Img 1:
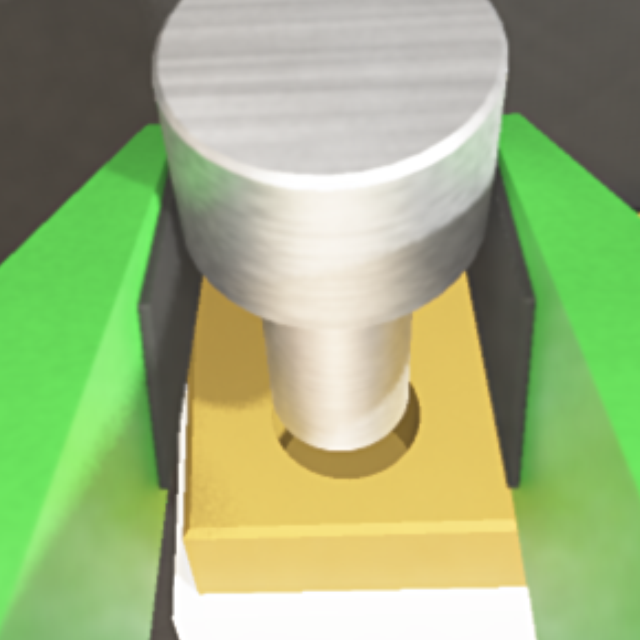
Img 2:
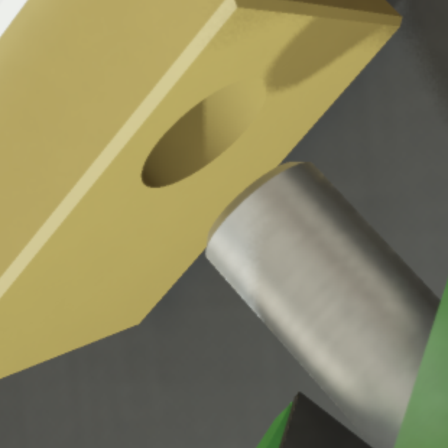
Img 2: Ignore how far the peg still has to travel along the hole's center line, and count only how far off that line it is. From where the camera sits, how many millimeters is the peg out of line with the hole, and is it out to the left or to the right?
1.1 mm, to the left
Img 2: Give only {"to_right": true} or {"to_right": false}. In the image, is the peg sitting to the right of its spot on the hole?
{"to_right": false}
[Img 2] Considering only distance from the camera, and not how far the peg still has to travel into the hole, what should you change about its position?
Move it farther from the camera
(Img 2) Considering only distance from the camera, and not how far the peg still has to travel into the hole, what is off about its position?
It is too close to the camera
